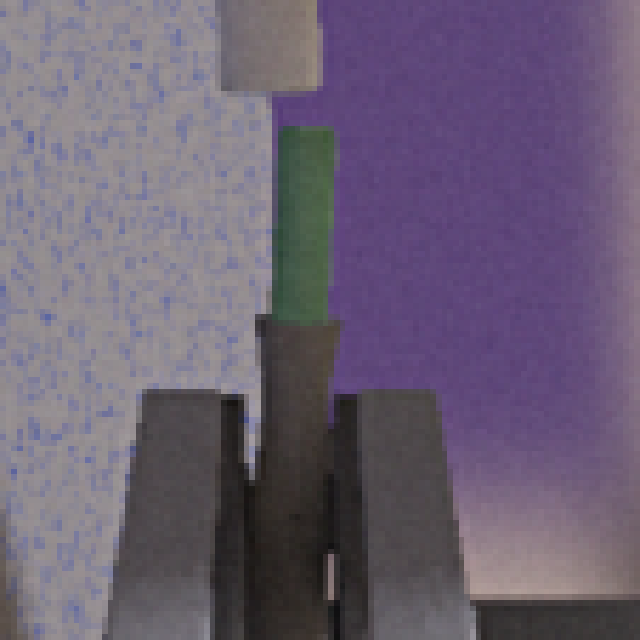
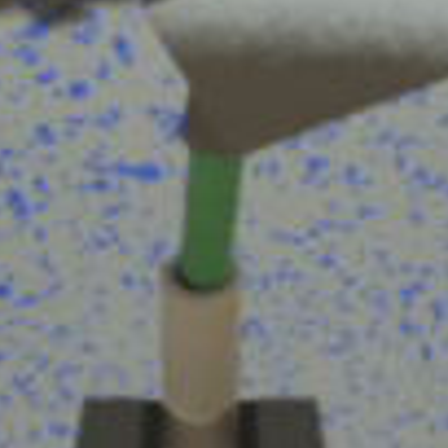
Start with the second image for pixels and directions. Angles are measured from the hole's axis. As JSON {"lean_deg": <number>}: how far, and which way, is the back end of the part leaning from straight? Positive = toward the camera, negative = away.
{"lean_deg": -4}
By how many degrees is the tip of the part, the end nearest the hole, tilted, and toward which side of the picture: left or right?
4° to the left
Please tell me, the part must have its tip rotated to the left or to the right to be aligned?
To the right.
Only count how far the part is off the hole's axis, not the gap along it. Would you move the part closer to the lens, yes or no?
No
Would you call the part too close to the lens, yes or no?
Yes
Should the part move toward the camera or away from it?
away
